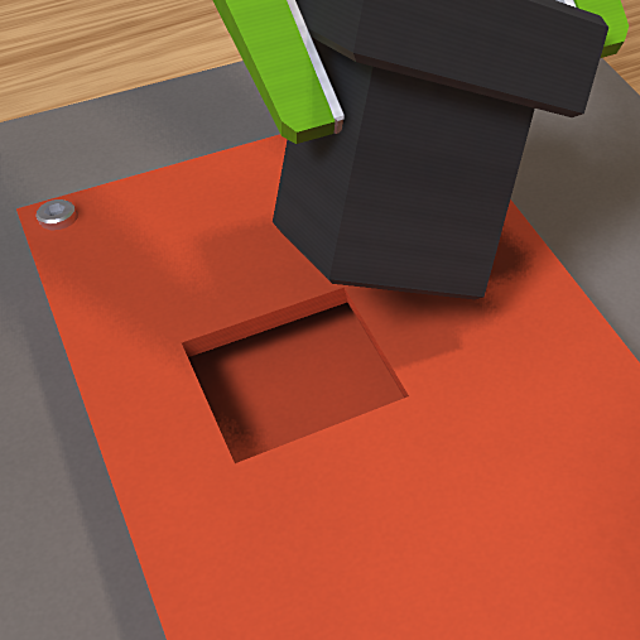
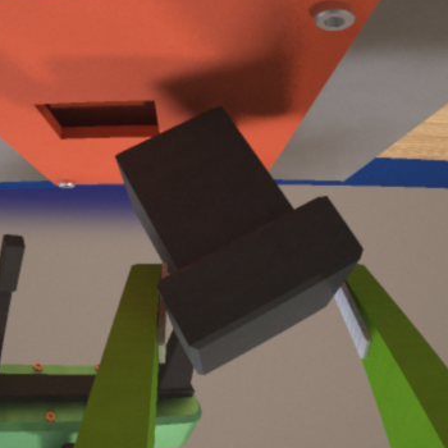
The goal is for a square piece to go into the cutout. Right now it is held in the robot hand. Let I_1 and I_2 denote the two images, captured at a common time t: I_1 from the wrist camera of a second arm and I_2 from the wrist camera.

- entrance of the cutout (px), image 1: (293, 369)
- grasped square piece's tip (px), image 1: (376, 264)
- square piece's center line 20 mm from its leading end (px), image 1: (407, 125)
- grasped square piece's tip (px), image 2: (172, 158)
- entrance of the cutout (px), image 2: (102, 121)
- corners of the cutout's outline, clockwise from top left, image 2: (33, 104), (154, 100), (160, 137), (60, 139)
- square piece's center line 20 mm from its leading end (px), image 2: (219, 234)
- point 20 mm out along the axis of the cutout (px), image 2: (99, 208)
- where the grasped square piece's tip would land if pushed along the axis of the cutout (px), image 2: (172, 114)
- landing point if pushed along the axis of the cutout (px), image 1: (385, 314)
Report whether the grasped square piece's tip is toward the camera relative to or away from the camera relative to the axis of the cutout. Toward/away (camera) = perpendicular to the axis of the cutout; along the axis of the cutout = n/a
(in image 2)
toward
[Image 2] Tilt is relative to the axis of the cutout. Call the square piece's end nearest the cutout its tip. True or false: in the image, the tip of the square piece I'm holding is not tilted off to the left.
False
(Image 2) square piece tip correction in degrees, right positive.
26.0
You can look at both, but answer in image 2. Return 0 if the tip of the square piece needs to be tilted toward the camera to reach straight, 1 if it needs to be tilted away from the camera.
0
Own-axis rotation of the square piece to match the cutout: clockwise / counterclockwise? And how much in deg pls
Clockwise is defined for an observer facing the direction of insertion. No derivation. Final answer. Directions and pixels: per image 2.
0.4° counterclockwise
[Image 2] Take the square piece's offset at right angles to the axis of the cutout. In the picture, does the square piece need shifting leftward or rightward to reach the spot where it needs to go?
It needs shifting leftward.
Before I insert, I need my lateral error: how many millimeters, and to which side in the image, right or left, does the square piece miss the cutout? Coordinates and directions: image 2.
15.4 mm, right
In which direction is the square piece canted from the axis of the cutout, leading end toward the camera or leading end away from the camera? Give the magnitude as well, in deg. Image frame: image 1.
23.4° toward
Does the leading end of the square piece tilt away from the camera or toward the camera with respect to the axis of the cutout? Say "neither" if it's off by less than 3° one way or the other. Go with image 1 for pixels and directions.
toward
